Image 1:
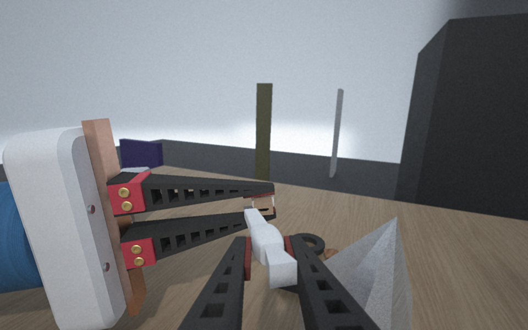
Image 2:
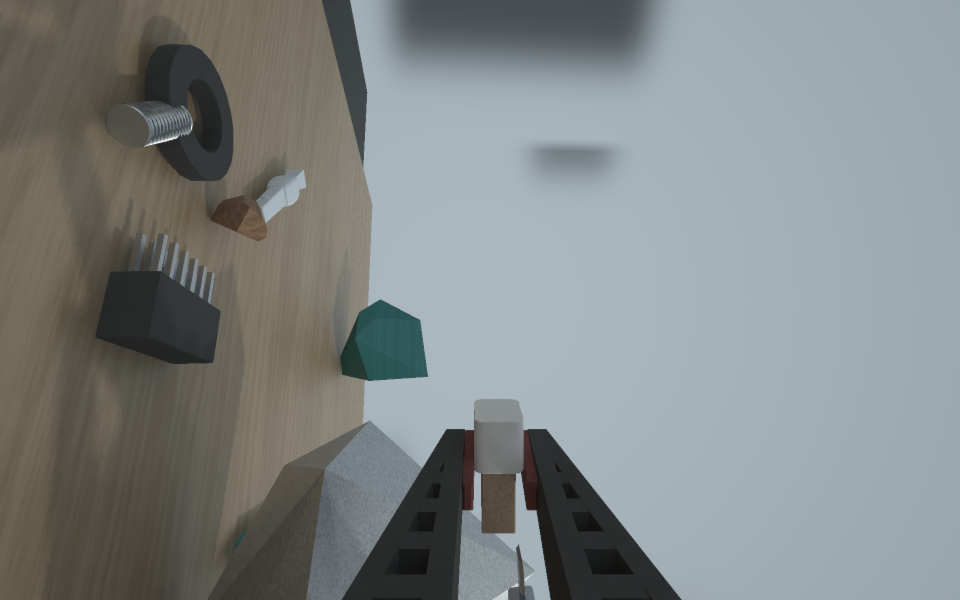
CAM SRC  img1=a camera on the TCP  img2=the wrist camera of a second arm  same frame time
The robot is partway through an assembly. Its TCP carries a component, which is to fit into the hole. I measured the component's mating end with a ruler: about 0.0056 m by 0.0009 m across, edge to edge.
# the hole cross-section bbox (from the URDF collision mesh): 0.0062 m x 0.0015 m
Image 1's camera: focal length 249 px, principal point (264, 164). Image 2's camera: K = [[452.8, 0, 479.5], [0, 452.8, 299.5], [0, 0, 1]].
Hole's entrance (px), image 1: (263, 209)
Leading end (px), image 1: (247, 206)
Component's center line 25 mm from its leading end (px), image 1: (255, 221)
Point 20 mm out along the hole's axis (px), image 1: (265, 225)
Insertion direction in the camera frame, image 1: [-0.04, -0.24, 0.97]
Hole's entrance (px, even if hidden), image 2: (497, 517)
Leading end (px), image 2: (518, 553)
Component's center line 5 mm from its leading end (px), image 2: (520, 573)
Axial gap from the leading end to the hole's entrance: 1.7 mm
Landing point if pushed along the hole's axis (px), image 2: (518, 545)
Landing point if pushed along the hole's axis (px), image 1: (247, 205)

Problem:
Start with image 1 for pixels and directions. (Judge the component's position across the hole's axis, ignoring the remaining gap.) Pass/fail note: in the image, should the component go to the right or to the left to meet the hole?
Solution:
To the right

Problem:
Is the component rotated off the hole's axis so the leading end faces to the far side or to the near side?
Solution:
Far side

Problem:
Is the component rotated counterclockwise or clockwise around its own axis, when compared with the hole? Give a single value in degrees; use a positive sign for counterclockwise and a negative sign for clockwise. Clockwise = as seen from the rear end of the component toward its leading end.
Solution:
-4

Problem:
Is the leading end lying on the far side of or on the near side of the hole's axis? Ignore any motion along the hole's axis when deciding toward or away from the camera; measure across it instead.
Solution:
Near side

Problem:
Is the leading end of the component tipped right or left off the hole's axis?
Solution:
Left

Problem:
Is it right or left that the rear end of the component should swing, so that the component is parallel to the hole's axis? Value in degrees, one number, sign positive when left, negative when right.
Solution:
11

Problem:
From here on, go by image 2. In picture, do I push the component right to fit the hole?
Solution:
No
